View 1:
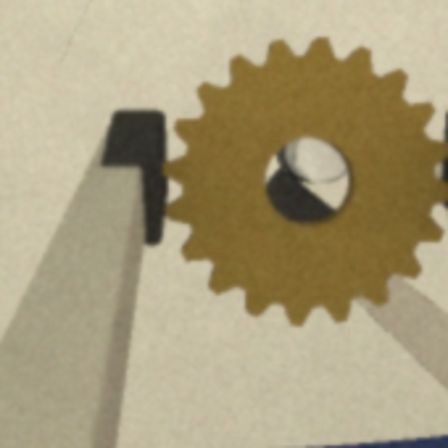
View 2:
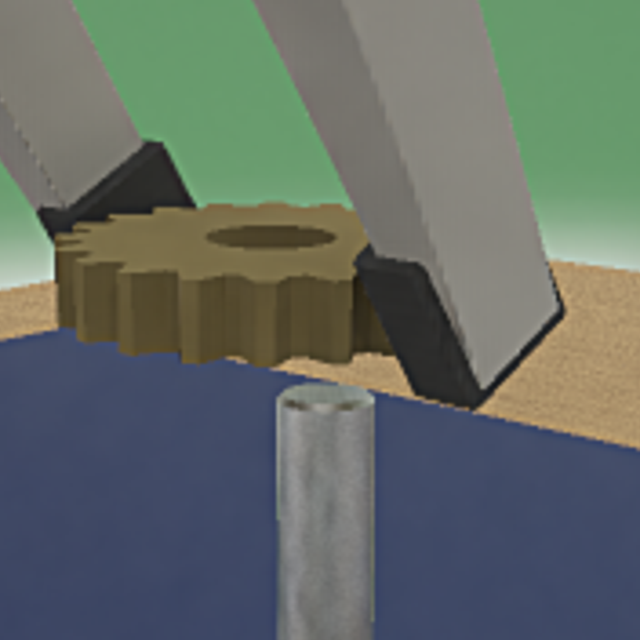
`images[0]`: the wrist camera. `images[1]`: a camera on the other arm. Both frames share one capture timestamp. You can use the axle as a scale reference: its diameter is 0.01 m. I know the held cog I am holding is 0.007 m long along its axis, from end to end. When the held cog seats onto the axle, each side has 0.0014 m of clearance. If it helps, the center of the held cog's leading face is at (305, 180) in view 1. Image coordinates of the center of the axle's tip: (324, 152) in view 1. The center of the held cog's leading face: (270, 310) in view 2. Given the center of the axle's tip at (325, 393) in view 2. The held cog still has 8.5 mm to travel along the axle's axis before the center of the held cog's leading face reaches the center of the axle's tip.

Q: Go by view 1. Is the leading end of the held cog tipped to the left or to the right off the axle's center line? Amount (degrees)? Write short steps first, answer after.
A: Leading end at (305, 180)
10 mm back along its center line: (311, 182)
If it were straight, that would be at (308, 181)
The difference has a component of 3.1 px to the right
At about 7.04 px/mm, that's 3.1 / 7.04 = 0.4 mm
Its rear end leans asin(0.4 / 10) = 2° that way, so its leading end points to the left
Final answer: left, 2 deg

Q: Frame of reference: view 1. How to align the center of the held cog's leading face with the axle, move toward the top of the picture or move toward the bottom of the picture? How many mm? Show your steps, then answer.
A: Leading end at (305, 180), axle at (324, 152)
Gap along the axis ≈ 8.5 mm
Pushed straight on, it lands at (303, 179)
Its miss has a component of 26.4 px toward the bottom of the picture
Scale that way ≈ 6.28 px/mm
Offset = 26.4 / 6.28 = 4.2 mm
Final answer: up, 4.2 mm

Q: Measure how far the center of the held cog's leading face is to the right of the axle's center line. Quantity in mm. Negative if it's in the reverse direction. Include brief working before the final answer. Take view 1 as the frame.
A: Leading end at (305, 180), axle at (324, 152)
Gap along the axis ≈ 8.5 mm
Pushed straight on, it lands at (303, 179)
Its miss has a component of 21.2 px to the left
Scale that way ≈ 6.31 px/mm
Offset = 21.2 / 6.31 = 3.4 mm
Final answer: -3.4

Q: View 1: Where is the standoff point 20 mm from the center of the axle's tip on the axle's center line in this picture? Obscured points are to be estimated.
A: (332, 152)

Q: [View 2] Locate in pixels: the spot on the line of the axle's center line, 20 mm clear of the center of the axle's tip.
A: (324, 194)

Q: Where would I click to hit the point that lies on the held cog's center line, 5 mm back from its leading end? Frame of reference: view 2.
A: (270, 261)

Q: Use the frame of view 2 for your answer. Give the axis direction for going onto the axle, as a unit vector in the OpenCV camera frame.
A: [0.02, 0.96, 0.29]

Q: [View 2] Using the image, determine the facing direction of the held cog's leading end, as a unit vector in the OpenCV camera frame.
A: [0.00, 0.94, 0.33]

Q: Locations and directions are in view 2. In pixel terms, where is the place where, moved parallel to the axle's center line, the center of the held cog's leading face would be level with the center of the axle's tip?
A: (271, 394)
